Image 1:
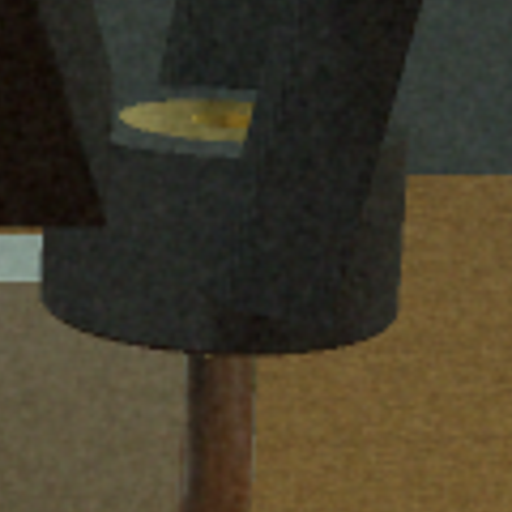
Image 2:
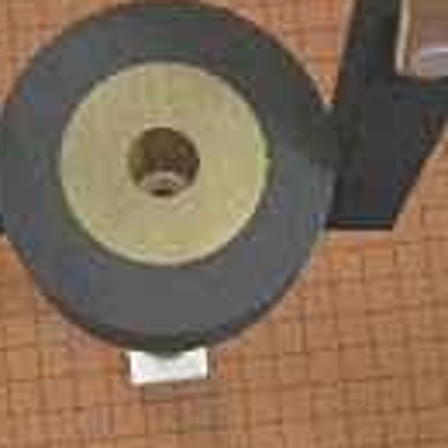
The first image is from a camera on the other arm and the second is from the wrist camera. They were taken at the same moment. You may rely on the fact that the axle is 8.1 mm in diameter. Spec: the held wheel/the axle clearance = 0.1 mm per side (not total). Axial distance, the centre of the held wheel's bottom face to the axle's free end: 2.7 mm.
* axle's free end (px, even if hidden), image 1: [221, 331]
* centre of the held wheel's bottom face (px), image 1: [219, 308]
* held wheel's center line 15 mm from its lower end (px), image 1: [226, 175]
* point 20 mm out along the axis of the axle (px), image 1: [230, 154]
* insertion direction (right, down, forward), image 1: [-0.06, 0.97, 0.25]
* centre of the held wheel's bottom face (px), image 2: [163, 202]
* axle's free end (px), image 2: [163, 204]
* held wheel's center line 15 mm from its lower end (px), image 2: [163, 175]
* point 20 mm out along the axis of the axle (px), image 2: [162, 167]
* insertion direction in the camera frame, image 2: [0.02, 0.17, 0.98]
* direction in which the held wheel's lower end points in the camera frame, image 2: [0.02, 0.17, 0.98]
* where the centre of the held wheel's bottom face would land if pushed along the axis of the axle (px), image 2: [163, 207]
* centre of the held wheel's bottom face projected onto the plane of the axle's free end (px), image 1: [218, 331]
